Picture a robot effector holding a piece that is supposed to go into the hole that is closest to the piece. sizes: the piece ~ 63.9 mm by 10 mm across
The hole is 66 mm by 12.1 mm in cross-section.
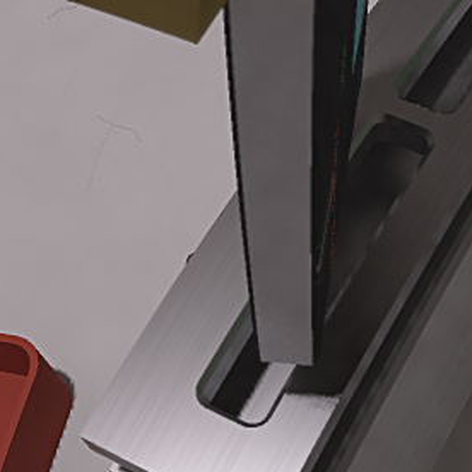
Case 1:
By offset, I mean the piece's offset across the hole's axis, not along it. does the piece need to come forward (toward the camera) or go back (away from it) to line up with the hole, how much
forward, 5 mm
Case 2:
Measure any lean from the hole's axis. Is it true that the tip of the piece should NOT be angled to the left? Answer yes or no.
yes
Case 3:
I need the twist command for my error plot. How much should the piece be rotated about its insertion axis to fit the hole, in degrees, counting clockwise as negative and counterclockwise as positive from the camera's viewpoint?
-22°
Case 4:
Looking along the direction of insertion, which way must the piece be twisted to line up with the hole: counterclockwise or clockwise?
clockwise
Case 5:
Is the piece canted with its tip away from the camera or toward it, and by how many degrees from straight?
Tip toward the camera, 4°
